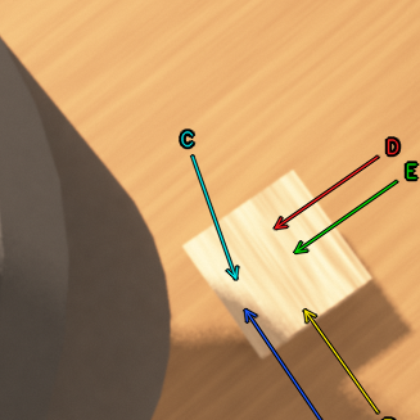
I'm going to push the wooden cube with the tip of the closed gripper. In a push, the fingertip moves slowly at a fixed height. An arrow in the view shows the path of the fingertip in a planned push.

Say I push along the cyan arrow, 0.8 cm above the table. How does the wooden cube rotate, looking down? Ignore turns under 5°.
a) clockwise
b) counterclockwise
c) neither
b
